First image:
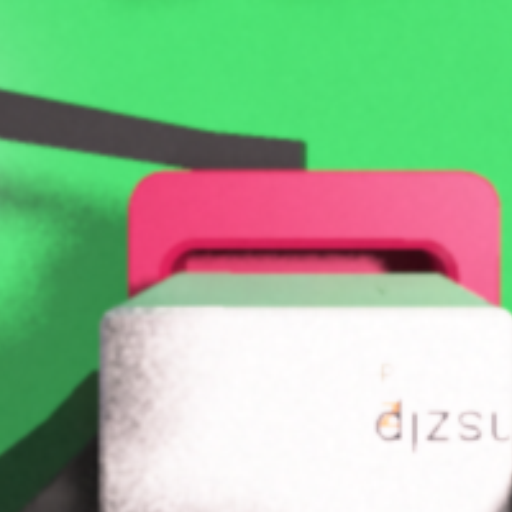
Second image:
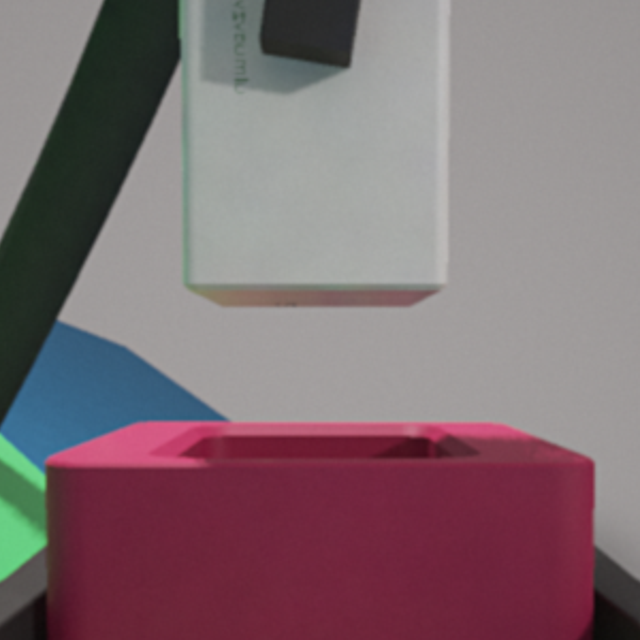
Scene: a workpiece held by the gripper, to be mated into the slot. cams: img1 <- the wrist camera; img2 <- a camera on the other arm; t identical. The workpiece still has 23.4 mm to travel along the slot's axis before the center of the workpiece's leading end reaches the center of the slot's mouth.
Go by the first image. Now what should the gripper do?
It's lined up and straight, so guide it straight in.
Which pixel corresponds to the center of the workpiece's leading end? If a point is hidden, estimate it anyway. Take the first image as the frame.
[307, 383]
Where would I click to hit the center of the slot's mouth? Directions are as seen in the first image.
[308, 363]
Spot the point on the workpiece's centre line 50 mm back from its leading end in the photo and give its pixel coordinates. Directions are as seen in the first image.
[307, 451]
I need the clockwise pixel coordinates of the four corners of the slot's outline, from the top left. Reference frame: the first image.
[168, 248], [449, 249], [447, 477], [168, 476]
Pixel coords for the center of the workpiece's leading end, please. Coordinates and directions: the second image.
[315, 299]
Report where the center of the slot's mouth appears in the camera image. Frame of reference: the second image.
[315, 438]
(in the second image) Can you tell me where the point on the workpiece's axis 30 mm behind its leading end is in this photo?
[315, 118]
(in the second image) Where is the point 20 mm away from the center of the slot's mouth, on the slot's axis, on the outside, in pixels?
[315, 320]
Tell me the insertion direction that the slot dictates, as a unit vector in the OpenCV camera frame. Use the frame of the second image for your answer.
[0.00, 1.00, 0.06]
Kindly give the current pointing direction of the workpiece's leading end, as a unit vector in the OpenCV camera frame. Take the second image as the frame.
[0.00, 1.00, 0.06]
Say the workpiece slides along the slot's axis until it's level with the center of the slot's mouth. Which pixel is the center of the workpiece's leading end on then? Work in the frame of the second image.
[315, 438]
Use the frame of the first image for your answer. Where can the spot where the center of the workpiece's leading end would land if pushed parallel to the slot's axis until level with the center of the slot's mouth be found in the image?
[307, 363]
